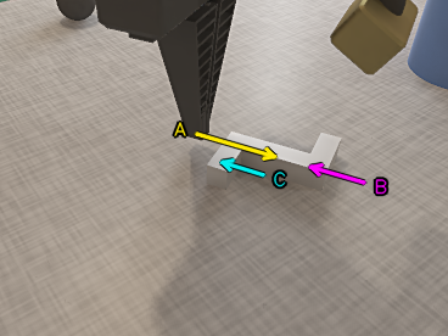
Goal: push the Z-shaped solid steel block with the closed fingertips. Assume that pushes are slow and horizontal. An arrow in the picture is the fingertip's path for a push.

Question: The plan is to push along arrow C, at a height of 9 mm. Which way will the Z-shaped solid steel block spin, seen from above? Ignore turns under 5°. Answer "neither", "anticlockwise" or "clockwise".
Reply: clockwise
